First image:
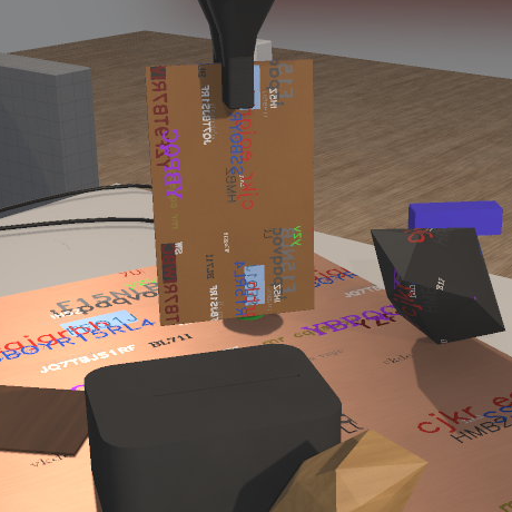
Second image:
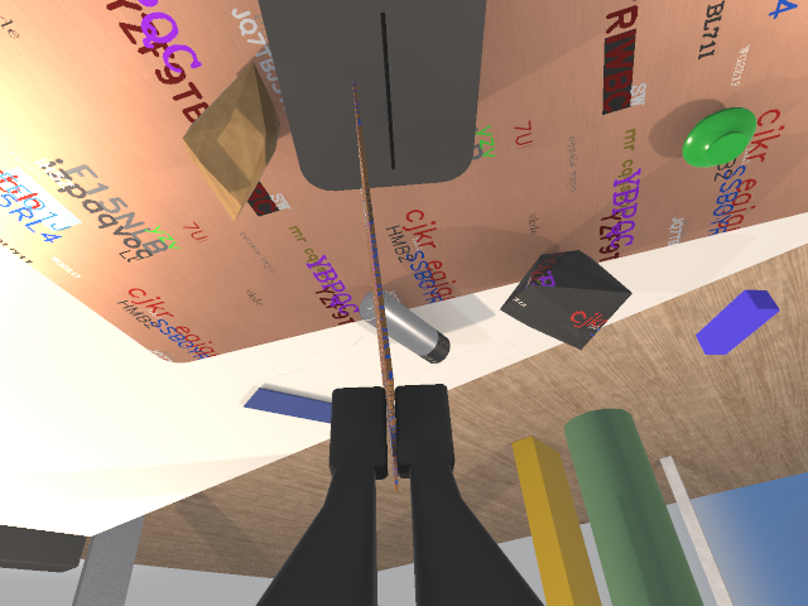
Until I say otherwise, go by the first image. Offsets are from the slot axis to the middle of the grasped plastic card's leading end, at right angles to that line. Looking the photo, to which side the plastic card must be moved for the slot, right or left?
Left
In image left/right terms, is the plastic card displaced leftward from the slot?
No
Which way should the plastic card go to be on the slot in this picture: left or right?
left
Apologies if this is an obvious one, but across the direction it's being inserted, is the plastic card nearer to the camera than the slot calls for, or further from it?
nearer
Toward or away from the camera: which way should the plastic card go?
Away from the camera
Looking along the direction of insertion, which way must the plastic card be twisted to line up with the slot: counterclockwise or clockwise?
counterclockwise
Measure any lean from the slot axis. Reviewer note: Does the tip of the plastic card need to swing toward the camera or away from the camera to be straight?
The tip needs to swing 3° away from the camera.
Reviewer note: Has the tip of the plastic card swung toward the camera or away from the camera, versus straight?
The tip has swung 3° toward the camera.
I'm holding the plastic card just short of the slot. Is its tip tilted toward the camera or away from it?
Toward the camera.
